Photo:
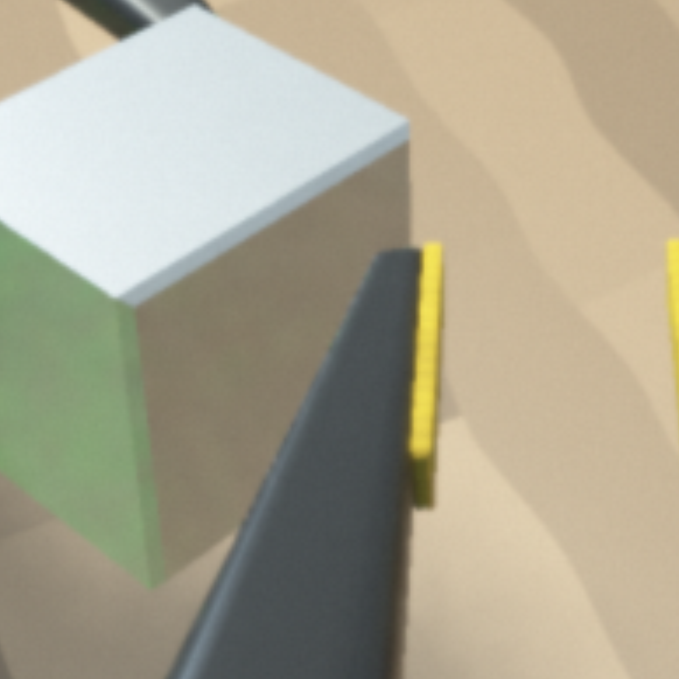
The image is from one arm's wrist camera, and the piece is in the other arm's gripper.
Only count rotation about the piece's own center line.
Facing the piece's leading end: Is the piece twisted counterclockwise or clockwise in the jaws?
clockwise
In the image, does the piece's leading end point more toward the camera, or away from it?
toward
